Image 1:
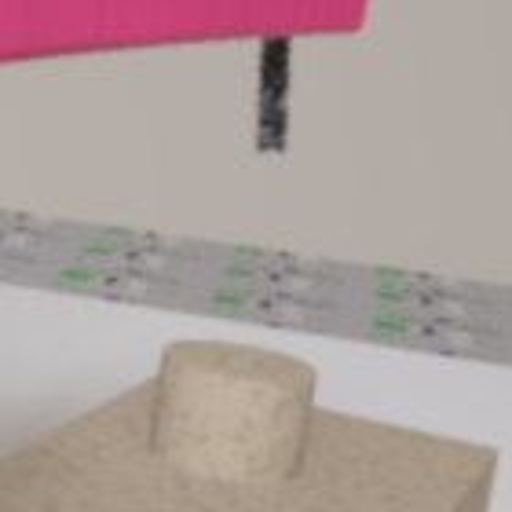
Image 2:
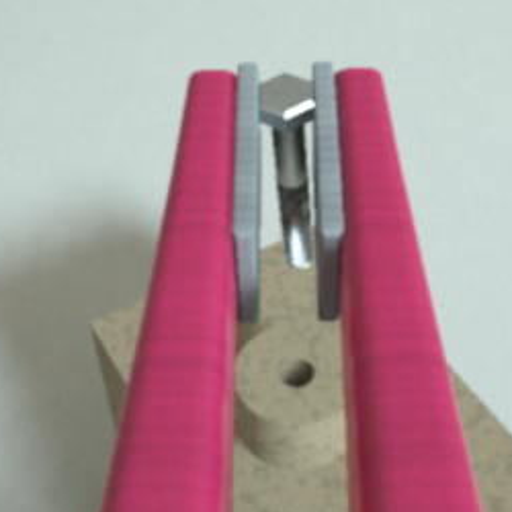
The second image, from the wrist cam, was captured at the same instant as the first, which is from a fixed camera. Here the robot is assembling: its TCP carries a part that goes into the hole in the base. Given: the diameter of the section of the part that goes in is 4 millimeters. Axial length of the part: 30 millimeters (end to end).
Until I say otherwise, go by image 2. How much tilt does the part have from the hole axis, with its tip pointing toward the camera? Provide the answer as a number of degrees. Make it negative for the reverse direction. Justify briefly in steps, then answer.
If it were straight, the part would be seen about 42° from end-on
It's seen about 36° from end-on
Its back end leans 42 - 36 = 6° toward the camera, so its tip points away from the camera
So: -6

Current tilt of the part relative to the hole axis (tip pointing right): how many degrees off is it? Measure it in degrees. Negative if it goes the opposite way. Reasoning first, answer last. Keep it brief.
Tip at (298, 257)
30 mm back along its center line: (285, 94)
If it were straight, that would be at (298, 76)
The difference has a component of 13.0 px left
At about 9.02 px/mm, that's 13.0 / 9.02 = 1.4 mm
Its back end leans asin(1.4 / 30) = 3° that way, so its tip points right
So: 3
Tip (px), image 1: (271, 151)
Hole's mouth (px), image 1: (239, 360)
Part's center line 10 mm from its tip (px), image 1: (274, 70)
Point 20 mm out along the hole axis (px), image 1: (263, 204)
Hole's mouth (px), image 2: (296, 372)
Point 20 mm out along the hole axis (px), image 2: (296, 287)
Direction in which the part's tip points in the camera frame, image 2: [0.07, 0.73, 0.68]
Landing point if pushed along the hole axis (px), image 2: (298, 375)
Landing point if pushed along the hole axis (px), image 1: (238, 361)
